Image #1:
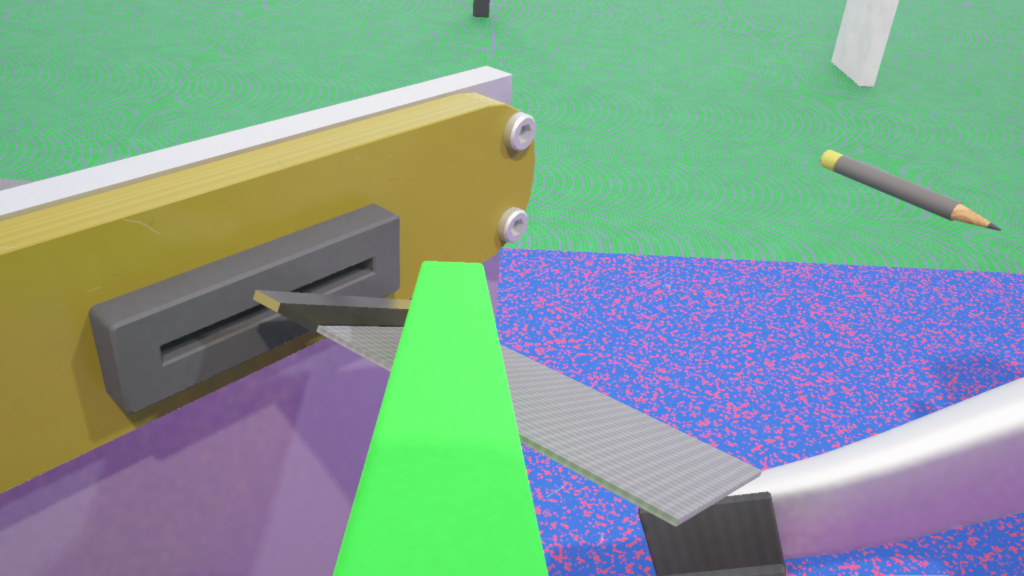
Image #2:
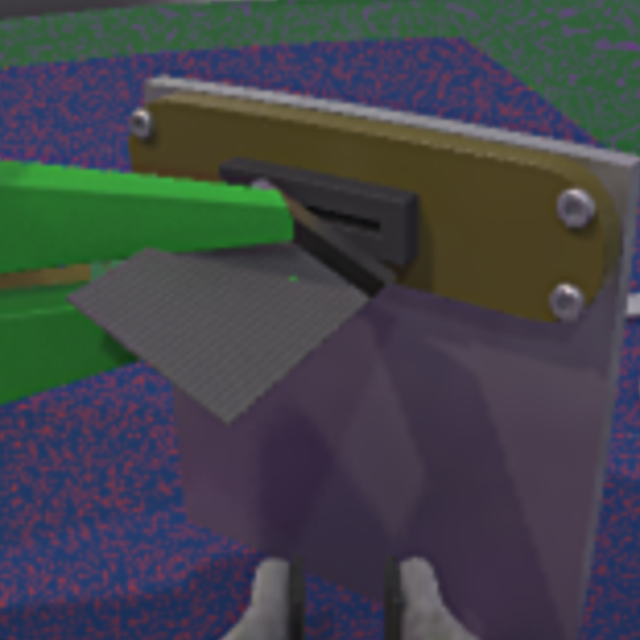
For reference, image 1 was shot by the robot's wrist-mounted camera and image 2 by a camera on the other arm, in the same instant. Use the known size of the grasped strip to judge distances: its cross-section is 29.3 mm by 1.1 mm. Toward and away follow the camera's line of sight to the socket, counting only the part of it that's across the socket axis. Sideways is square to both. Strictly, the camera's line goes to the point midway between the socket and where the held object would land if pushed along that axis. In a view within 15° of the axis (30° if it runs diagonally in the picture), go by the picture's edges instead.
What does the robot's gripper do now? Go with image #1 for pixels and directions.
Swing the grasped strip's rear end 4° toward the bottom of the picture and 4° nearer to the camera, pivoting on its tip. Twist it 27° anticlockwise, as seen from its rear end. Move the grasped strip 5 mm toward the bottom of the picture and 5 mm nearer to the camera. Then guide it straight in.
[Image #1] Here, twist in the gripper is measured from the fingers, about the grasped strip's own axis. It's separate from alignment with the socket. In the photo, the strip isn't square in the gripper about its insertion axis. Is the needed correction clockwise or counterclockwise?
Counterclockwise
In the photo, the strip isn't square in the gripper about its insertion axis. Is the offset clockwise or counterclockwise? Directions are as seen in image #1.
Clockwise
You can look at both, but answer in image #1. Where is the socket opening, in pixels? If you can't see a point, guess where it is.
(278, 306)
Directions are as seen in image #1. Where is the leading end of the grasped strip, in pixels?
(341, 299)
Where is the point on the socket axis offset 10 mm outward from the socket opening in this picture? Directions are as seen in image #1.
(329, 340)
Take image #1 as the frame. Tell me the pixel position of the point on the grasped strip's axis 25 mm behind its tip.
(501, 380)
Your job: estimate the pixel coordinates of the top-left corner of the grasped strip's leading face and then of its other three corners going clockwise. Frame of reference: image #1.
(256, 289), (411, 299), (409, 307), (253, 299)
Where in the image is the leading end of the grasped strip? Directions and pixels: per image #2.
(327, 228)
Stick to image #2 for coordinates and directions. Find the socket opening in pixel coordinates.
(306, 212)
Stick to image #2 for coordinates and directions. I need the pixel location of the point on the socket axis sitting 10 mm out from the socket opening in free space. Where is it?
(273, 230)
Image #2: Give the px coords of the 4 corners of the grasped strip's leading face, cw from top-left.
(262, 178), (396, 274), (393, 279), (260, 183)
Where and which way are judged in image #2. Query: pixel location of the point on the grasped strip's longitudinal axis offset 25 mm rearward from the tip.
(250, 283)
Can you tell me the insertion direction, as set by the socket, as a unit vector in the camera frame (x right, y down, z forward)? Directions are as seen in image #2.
[0.56, -0.42, 0.71]
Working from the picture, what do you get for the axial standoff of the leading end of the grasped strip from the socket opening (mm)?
4 mm
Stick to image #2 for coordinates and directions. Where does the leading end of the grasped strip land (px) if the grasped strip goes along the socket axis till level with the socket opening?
(339, 221)
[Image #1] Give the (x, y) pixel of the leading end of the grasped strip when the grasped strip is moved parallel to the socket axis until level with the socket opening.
(323, 288)
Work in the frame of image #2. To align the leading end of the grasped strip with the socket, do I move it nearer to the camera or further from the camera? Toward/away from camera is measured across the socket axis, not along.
Further
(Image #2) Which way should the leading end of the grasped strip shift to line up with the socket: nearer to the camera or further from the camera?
Further
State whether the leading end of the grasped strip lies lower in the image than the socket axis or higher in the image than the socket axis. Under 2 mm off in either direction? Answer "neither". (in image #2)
Lower
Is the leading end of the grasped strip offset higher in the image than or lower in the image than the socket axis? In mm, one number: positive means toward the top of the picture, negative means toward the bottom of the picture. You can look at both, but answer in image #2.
-4
